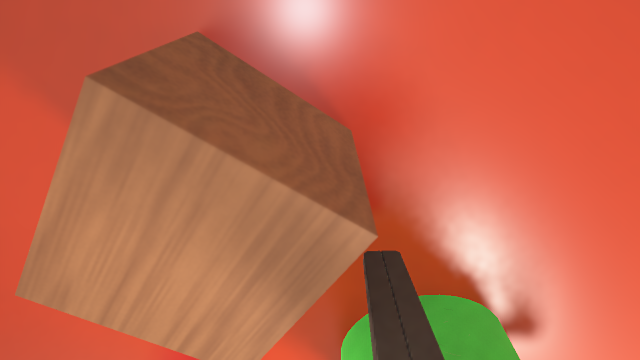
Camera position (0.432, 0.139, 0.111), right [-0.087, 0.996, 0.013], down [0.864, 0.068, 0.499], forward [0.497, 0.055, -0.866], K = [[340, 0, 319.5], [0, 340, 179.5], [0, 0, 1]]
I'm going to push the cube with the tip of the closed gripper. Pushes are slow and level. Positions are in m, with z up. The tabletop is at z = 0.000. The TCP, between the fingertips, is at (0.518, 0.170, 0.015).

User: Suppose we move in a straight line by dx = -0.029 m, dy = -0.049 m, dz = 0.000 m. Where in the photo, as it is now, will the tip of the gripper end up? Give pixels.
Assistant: (246, 179)

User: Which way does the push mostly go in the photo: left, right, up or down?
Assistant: left

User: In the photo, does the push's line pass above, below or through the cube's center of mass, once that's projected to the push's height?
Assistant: Through it

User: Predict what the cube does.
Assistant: It slides along with almost no turn.

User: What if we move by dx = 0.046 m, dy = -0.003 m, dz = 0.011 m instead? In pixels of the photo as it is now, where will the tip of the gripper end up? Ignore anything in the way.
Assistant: (358, 356)

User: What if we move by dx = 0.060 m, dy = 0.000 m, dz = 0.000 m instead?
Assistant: (357, 352)

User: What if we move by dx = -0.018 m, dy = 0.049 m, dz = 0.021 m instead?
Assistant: (563, 268)
